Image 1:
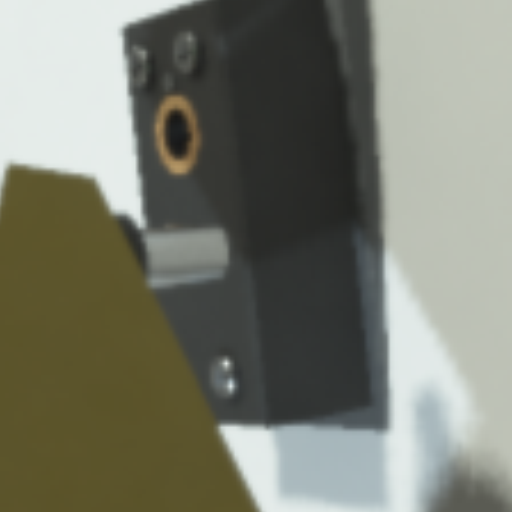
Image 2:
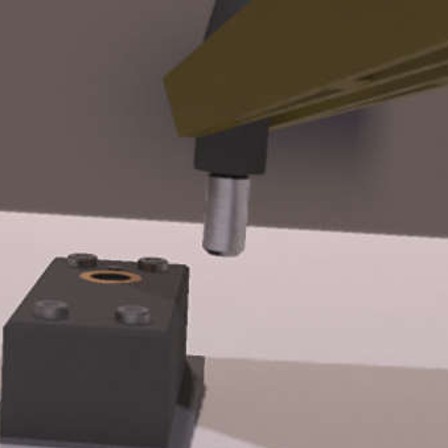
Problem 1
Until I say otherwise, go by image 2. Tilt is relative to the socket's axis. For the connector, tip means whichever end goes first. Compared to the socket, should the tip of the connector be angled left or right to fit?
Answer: Right.
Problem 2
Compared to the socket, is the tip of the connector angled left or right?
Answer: Left.
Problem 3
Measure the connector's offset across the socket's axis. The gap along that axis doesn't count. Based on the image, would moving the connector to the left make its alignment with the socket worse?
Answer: No
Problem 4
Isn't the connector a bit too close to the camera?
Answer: Yes
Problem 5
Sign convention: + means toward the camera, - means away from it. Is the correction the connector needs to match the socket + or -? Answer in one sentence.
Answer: The correction is -.
